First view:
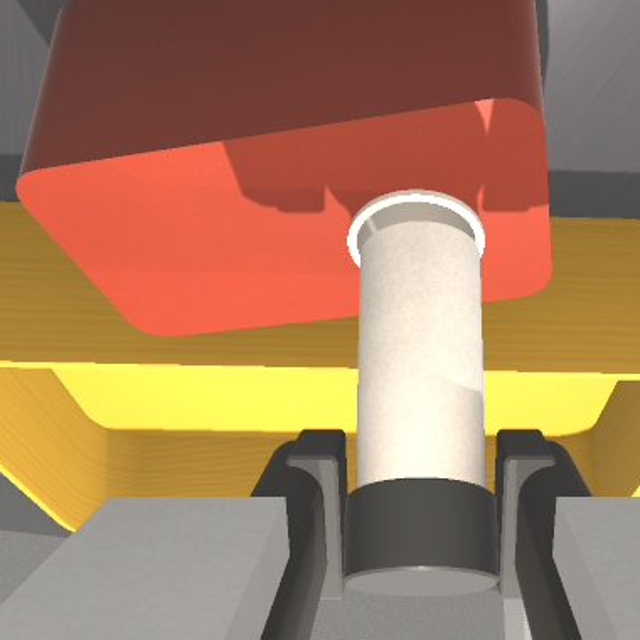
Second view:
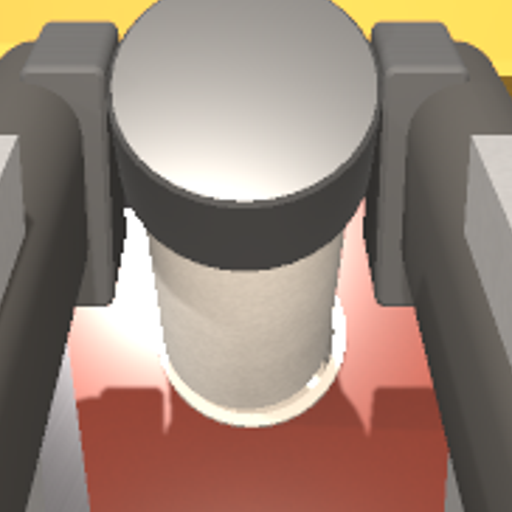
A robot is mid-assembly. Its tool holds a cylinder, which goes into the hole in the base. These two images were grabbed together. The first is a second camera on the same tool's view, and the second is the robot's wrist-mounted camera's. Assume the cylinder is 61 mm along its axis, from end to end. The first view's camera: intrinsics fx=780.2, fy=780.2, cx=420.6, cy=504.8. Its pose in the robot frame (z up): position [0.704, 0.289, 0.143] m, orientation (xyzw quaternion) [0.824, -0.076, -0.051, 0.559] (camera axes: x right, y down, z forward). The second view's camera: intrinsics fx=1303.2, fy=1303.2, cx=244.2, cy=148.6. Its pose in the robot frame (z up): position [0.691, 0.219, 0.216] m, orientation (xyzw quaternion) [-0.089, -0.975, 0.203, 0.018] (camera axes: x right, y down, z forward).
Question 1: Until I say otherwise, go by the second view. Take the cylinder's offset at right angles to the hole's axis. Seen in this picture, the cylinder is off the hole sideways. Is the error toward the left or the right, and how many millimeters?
Toward the left, 1 mm
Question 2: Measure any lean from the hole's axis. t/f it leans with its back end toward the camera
false
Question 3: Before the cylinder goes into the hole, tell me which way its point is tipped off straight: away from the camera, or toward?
Toward
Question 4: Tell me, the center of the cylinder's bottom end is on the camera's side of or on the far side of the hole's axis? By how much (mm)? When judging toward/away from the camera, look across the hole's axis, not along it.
Camera's side, 1 mm
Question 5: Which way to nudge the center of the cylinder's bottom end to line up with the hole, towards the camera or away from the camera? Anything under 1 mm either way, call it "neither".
neither
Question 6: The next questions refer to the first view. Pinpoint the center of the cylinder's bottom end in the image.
[419, 258]
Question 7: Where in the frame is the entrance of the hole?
[416, 245]
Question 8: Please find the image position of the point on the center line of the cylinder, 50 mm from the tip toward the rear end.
[420, 517]
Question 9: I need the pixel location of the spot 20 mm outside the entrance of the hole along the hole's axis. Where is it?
[415, 334]
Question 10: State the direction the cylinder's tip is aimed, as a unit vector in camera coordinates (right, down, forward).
[0.00, -0.96, 0.27]
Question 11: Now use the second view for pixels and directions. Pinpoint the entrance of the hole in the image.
[251, 331]
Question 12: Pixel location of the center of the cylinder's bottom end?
[246, 328]
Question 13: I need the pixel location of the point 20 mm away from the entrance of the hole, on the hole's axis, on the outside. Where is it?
[252, 287]
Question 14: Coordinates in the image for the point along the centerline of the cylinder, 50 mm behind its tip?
[244, 143]
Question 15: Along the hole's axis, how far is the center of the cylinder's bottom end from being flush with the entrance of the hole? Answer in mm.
4 mm
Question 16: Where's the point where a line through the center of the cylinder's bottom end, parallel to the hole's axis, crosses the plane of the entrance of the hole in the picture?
[246, 335]
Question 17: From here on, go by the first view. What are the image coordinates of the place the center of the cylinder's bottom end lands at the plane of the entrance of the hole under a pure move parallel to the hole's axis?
[419, 243]
